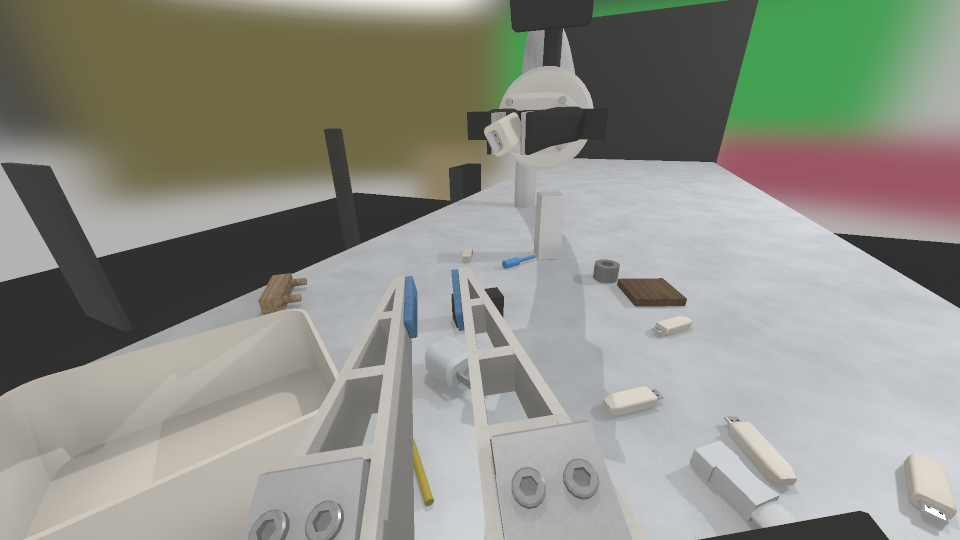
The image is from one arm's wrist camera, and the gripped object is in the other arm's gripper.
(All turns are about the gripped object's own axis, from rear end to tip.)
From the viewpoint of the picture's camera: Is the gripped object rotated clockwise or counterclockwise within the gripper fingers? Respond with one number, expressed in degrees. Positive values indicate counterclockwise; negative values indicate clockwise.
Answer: 26
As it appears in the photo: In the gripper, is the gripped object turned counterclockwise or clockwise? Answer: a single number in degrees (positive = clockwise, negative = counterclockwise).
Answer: -26
